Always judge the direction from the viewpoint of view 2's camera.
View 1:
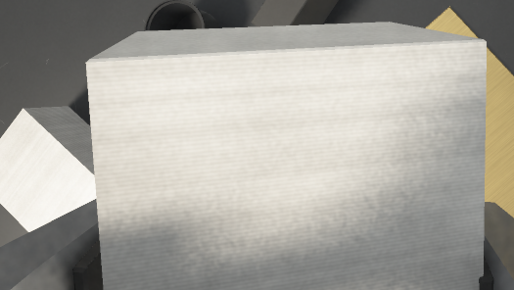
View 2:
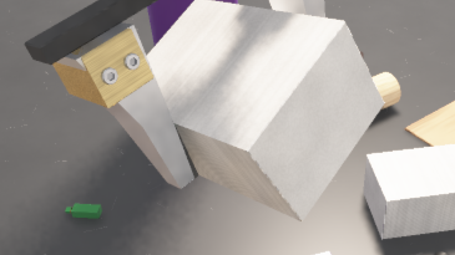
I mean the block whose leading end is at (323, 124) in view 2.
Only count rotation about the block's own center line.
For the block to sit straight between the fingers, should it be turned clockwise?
yes
